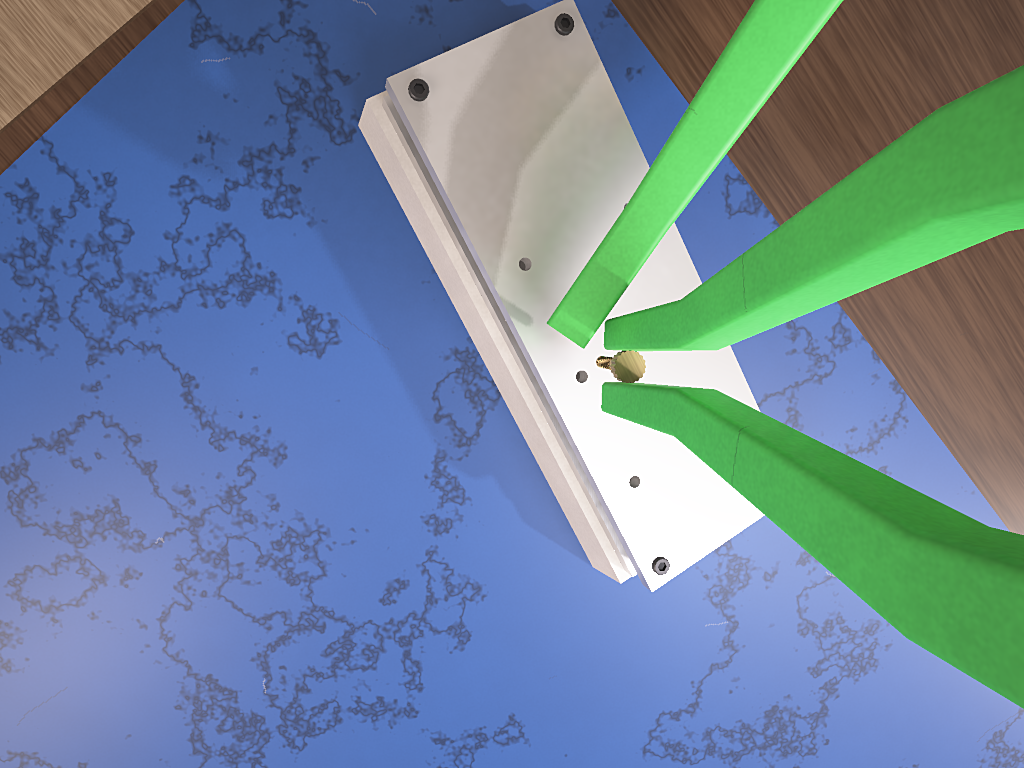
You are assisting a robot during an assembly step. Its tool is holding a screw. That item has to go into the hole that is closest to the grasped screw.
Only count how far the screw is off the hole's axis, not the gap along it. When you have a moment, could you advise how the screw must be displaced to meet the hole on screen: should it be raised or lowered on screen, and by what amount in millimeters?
Lowered, 4.2 mm

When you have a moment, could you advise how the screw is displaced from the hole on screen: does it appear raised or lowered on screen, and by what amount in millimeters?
Raised, 4.2 mm

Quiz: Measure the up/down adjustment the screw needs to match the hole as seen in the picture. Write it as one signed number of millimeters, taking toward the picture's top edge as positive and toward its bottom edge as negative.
-4.2 mm

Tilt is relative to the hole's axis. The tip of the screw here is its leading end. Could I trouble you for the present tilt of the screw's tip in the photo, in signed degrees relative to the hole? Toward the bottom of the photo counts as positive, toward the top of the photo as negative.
-2.2°

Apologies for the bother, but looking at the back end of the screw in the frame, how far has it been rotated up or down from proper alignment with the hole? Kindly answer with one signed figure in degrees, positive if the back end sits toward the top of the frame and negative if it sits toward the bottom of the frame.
-2.2°

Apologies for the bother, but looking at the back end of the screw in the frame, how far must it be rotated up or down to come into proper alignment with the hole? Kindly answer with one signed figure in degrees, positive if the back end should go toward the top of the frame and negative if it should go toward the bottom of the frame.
+2.2°

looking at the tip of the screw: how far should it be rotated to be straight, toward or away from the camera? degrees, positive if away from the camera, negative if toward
-5.1°

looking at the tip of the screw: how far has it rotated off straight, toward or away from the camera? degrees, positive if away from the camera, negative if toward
+5.1°

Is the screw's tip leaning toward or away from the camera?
It's leaning away from the camera.
